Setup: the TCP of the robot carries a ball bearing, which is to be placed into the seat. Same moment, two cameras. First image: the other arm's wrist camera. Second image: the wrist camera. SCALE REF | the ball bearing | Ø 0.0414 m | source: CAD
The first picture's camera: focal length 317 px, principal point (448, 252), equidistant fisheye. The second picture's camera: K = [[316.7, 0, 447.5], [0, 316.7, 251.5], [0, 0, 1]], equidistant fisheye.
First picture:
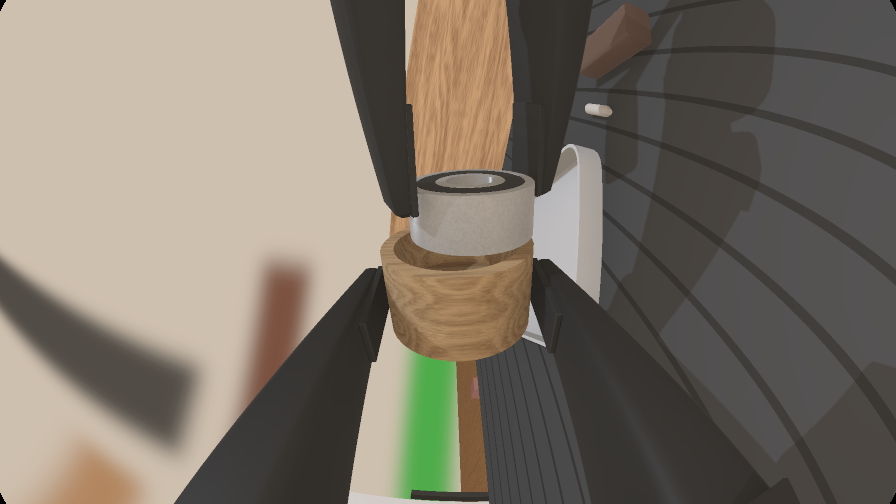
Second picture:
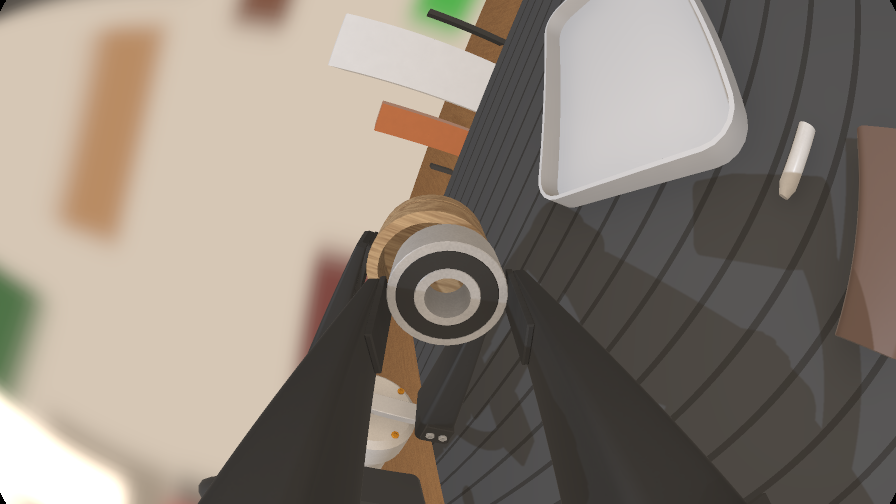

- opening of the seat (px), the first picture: (456, 241)
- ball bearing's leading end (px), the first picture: (471, 229)
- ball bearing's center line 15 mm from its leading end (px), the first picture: (470, 186)
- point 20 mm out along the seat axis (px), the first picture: (453, 182)
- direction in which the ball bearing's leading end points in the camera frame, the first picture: [0.05, 0.91, 0.42]
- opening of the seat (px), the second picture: (430, 274)
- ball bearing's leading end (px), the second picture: (446, 275)
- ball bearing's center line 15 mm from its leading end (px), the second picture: (447, 295)
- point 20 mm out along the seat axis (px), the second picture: (429, 300)
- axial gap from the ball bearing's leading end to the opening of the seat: 3 mm
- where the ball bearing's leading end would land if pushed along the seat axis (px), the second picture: (446, 271)
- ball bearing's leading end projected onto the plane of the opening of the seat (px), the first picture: (472, 237)
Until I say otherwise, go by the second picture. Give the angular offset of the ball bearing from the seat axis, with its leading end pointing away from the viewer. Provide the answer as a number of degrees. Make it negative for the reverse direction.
-1
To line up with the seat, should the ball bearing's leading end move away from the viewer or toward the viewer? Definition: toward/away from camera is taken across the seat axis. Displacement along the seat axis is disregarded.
away
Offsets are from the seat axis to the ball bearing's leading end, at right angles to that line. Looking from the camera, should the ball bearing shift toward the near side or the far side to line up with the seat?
Far side
